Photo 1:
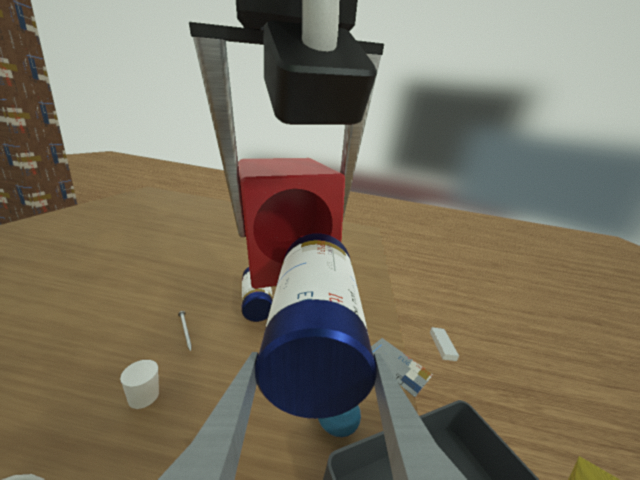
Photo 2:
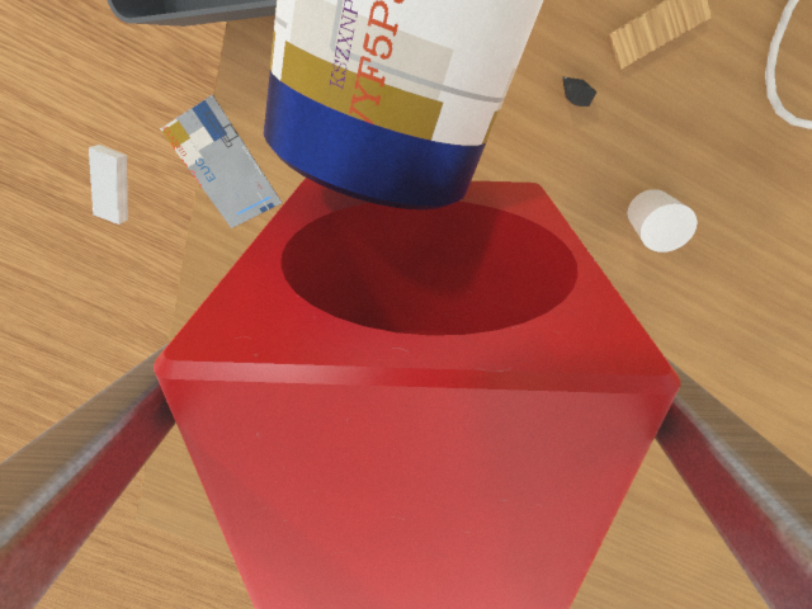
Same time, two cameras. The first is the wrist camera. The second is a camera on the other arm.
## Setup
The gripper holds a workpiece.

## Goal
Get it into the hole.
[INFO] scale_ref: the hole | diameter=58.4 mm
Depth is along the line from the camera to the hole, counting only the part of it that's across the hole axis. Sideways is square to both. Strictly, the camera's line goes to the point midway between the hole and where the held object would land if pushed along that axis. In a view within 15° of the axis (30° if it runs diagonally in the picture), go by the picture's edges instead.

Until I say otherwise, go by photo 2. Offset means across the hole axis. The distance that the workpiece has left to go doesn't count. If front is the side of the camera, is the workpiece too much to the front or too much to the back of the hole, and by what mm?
Too much to the back, 26.3 mm.
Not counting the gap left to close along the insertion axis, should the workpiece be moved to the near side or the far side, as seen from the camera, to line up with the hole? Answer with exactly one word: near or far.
near
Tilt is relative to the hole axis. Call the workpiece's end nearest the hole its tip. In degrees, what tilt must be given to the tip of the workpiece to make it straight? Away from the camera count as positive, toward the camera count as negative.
-3°
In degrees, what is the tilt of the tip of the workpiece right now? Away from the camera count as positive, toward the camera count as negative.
+3°
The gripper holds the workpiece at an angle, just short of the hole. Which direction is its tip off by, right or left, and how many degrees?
Left, 16 degrees
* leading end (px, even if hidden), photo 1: [317, 263]
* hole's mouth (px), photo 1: [294, 228]
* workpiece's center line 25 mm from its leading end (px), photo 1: [317, 280]
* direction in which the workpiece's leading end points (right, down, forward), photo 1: [0.00, -0.38, 0.92]
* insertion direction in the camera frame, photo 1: [-0.28, -0.39, 0.87]
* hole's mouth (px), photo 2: [429, 247]
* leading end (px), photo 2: [369, 164]
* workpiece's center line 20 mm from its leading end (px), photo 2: [391, 77]
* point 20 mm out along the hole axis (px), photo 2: [433, 146]
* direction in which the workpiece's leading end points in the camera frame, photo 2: [-0.30, 0.78, 0.54]
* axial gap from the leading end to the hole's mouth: 9.4 mm
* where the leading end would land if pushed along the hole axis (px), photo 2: [370, 202]
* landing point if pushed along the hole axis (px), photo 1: [314, 257]
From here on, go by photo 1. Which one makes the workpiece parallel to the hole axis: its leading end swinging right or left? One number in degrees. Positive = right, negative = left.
-14
